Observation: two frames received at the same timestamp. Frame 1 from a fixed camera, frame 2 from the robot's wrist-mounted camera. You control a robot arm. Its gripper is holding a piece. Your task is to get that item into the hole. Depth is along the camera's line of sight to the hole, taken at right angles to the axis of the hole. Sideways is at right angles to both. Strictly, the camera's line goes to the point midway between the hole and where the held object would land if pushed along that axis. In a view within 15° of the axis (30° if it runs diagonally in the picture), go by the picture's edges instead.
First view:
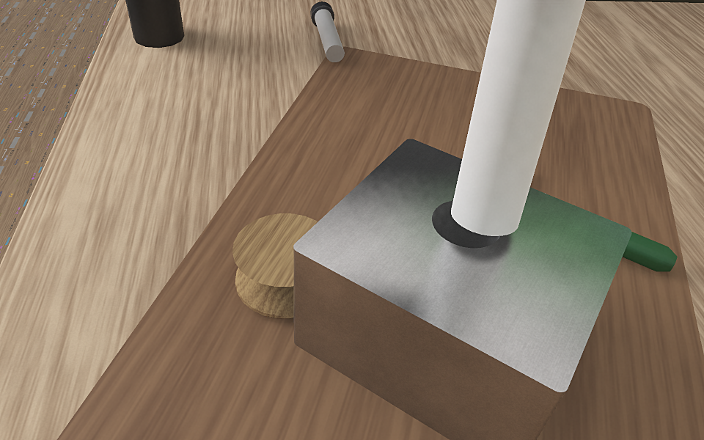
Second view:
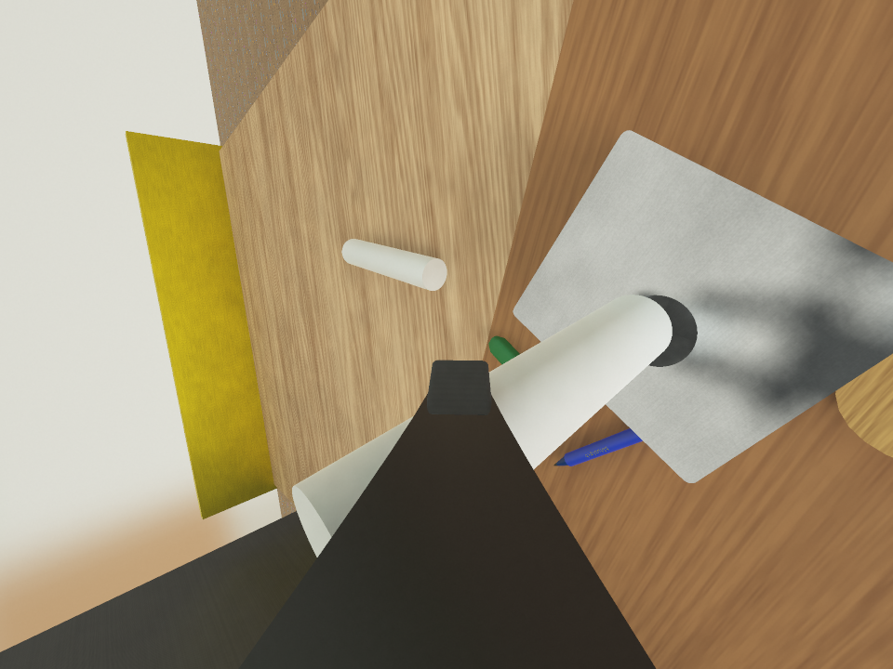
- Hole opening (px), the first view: [466, 223]
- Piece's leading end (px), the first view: [484, 219]
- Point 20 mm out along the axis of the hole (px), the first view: [476, 186]
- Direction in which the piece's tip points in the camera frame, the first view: [-0.09, 0.84, 0.53]
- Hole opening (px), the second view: [654, 331]
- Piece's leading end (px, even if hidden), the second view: [635, 326]
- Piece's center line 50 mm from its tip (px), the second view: [571, 373]
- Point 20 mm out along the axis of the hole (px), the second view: [636, 339]
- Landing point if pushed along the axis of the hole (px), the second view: [639, 325]
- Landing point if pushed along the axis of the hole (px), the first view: [481, 226]
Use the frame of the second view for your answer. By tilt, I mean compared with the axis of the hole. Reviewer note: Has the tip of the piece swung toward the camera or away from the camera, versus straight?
The tip has swung 7° toward the camera.
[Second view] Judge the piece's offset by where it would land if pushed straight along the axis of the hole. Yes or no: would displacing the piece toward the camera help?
Yes
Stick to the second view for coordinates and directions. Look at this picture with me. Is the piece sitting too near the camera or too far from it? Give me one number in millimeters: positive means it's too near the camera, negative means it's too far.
-4 mm
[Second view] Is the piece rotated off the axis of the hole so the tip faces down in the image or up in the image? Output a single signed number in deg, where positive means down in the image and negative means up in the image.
-8
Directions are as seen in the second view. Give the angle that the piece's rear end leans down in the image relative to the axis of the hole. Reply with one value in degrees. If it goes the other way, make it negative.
8
